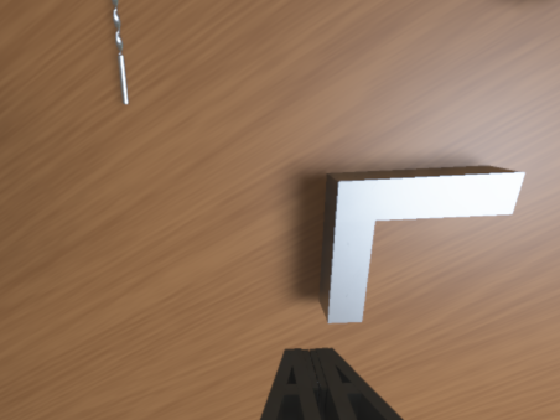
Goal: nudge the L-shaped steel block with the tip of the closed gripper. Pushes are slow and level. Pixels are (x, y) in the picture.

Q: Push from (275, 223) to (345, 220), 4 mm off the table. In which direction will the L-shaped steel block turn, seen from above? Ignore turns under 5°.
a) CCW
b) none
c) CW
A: b
